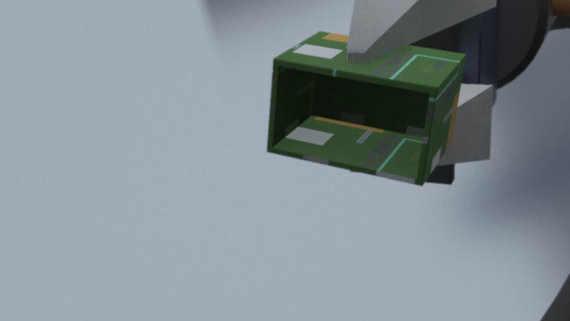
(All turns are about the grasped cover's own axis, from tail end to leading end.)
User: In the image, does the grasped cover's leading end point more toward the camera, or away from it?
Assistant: toward

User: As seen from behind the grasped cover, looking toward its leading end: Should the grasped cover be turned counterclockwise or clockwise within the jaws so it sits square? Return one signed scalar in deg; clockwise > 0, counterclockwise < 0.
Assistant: +8

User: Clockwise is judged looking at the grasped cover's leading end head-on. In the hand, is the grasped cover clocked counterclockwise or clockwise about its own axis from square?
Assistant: clockwise

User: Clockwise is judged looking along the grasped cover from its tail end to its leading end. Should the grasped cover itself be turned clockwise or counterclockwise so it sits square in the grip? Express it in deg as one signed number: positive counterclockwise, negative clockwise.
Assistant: -8
